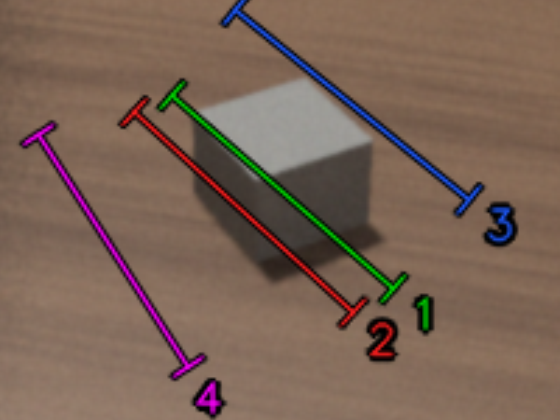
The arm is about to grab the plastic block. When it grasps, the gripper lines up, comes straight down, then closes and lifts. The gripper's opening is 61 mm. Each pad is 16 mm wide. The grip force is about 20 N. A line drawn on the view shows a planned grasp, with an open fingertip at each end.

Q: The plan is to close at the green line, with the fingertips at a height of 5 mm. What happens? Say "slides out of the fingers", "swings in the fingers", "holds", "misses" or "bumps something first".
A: holds
